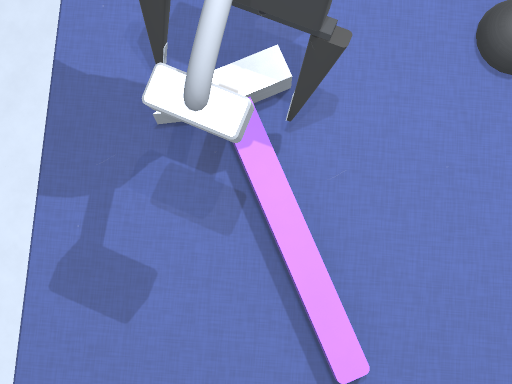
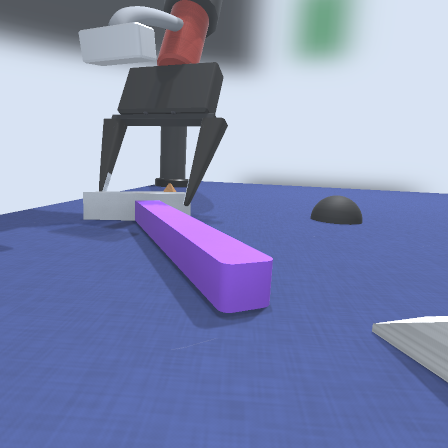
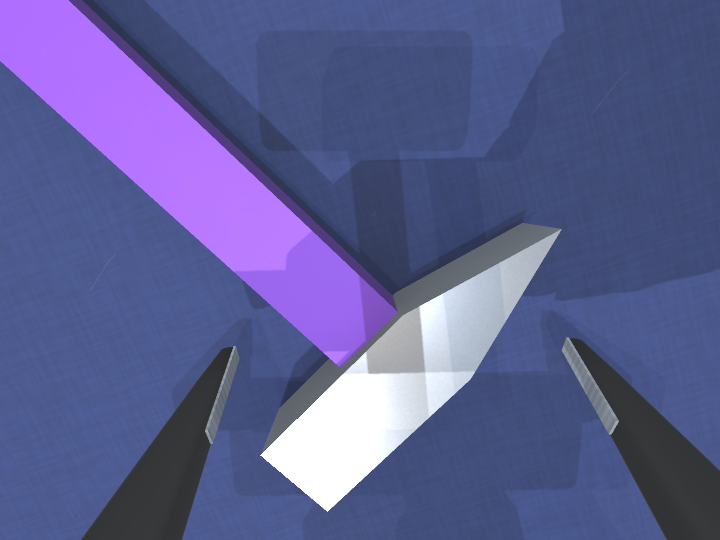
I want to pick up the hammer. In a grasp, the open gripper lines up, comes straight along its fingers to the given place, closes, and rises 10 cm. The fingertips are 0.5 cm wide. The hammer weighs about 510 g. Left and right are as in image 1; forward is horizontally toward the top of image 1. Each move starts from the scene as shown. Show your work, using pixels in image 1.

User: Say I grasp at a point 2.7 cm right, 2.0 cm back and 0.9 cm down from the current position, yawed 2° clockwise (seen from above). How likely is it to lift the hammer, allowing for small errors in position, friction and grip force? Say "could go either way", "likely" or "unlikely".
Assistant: Open fingertips: (202, 99) and (322, 148)
Their height above the table: 0.9 cm
Way in: a finger hits the hammer at (205, 79).
Answer: unlikely

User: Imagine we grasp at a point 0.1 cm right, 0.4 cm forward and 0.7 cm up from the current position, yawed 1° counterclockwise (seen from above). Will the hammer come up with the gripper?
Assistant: Open fingertips: (163, 65) and (288, 108)
Their height above the table: 2.5 cm
Way in: clear.
The fingers overlap it by 0.3 cm from their tips.
They meet a corner or a slope.
That's too steep for friction to hold.
Answer: No
